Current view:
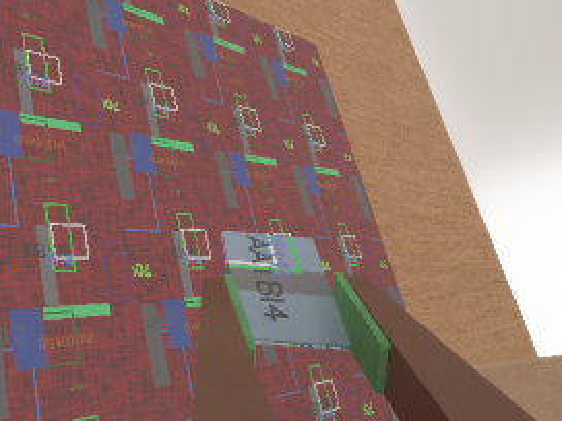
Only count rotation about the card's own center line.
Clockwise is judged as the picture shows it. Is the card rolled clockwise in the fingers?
Yes
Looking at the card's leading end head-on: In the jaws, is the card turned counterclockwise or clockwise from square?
Counterclockwise
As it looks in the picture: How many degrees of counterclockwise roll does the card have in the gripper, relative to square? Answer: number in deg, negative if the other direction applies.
-8
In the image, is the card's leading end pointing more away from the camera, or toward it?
Away
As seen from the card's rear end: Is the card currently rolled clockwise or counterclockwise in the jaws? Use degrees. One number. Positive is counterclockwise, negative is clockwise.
-8
